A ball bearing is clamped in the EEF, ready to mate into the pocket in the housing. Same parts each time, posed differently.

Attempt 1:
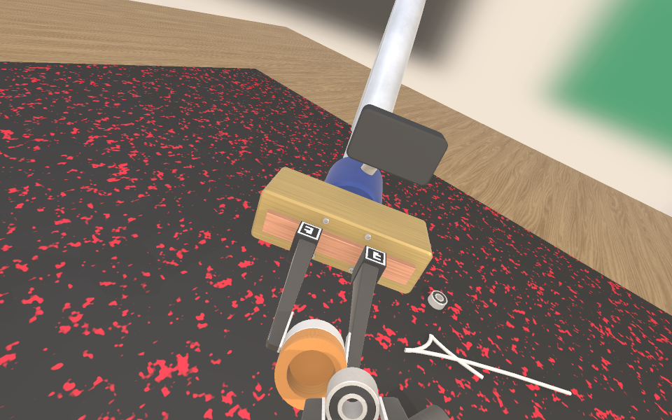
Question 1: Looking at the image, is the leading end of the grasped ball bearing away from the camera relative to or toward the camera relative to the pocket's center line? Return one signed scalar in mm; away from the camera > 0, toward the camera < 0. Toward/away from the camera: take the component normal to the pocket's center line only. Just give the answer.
2.6

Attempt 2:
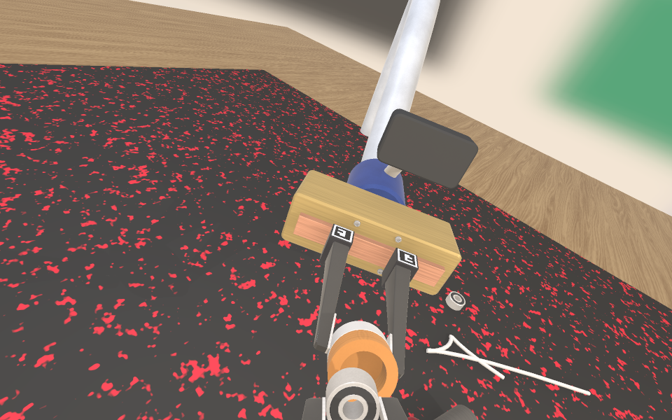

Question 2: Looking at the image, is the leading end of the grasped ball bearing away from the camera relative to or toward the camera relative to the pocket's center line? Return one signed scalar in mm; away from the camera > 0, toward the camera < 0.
-1.4

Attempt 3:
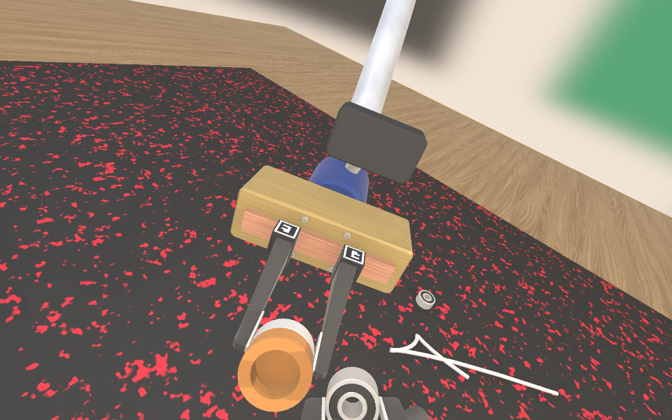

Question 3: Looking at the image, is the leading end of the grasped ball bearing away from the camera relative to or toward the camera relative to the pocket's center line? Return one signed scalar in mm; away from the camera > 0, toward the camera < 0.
1.0

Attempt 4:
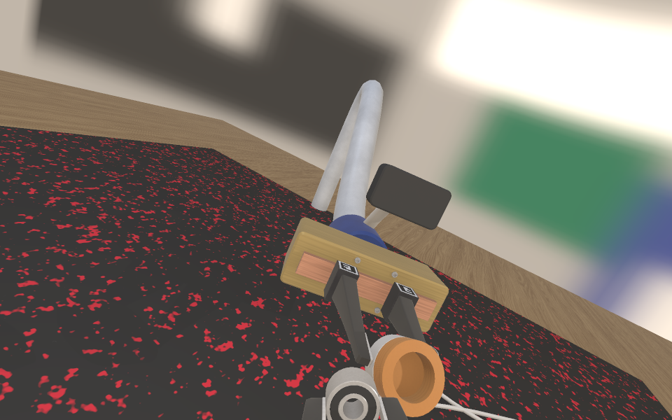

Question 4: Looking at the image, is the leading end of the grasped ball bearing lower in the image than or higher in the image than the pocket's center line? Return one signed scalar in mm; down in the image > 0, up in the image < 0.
1.7

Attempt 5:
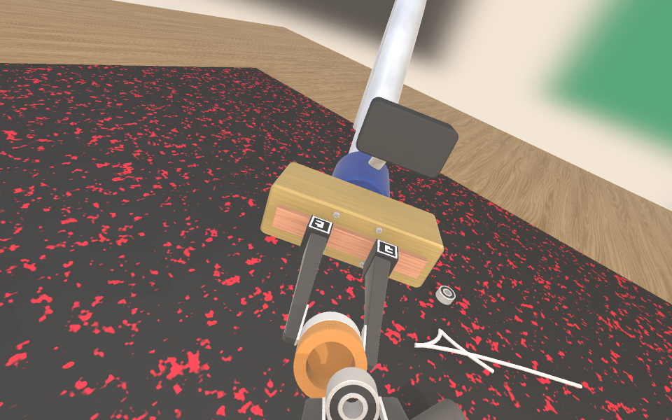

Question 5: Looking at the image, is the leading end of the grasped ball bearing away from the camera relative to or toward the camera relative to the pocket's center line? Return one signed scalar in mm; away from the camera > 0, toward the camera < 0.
7.4

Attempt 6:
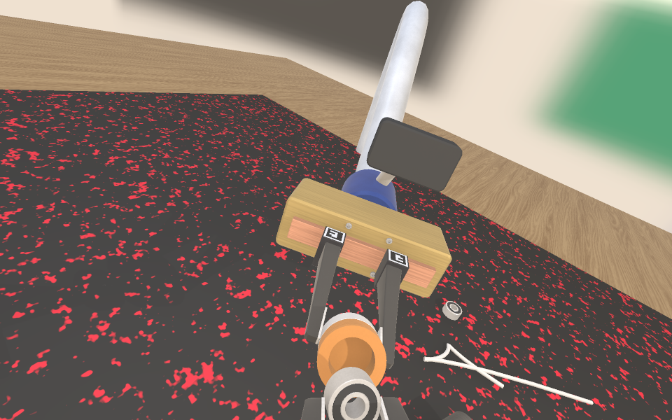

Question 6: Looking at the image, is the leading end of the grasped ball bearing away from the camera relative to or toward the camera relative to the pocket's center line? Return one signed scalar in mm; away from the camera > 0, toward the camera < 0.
5.7

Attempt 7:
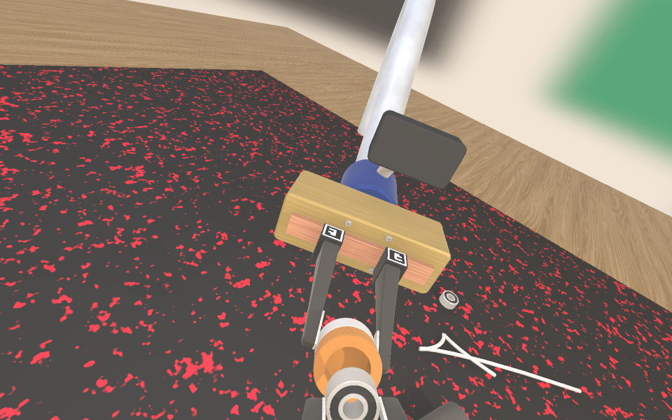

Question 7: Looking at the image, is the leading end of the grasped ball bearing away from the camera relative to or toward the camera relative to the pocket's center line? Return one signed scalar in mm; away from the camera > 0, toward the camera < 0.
0.0

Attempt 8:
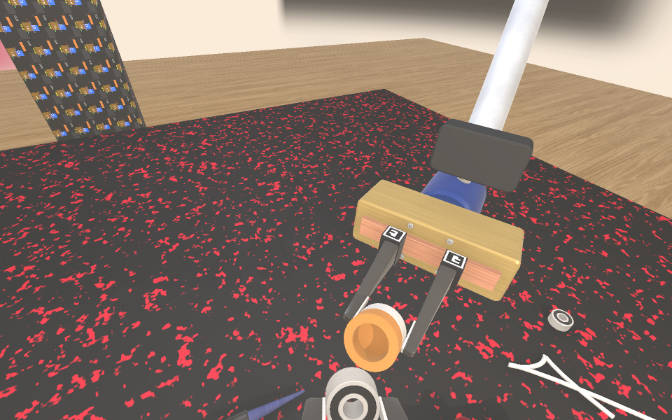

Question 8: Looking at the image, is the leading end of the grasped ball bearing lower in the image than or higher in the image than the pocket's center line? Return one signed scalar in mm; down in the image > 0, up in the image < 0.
0.7
